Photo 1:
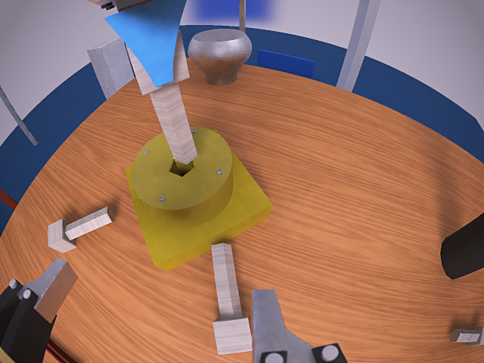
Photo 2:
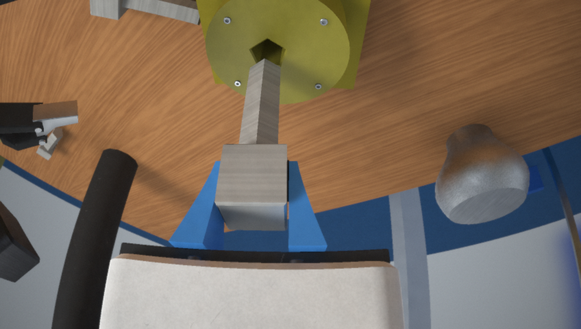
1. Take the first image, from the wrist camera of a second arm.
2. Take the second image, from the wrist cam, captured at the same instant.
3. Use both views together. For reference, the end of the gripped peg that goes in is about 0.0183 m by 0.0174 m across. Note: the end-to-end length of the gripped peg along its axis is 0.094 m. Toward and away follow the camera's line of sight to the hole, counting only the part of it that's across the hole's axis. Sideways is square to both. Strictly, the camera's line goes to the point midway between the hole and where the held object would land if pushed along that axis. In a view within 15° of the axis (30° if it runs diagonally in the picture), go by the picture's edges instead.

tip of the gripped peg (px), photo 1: (186, 155)
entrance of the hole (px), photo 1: (181, 165)
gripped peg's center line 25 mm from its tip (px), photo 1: (177, 131)
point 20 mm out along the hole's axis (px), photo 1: (175, 148)
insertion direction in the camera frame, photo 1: [-0.02, 0.58, 0.82]
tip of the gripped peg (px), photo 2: (265, 71)
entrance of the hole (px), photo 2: (268, 54)
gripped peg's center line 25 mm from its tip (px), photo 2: (262, 99)
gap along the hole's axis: 9 mm
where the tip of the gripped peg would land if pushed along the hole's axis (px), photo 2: (267, 62)
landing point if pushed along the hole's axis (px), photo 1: (188, 162)

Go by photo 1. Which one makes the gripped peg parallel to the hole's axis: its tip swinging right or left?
left

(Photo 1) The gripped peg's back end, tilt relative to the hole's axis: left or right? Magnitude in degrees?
left, 2°

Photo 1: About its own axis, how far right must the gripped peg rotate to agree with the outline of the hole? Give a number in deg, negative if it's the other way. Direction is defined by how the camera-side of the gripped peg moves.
0

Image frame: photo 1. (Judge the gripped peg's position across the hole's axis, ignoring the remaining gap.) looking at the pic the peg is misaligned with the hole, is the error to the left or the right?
to the right

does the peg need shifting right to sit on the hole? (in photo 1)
no

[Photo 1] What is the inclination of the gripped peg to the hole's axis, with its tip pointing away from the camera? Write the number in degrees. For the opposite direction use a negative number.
-4

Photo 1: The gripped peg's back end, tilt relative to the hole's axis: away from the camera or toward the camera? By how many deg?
away, 4°
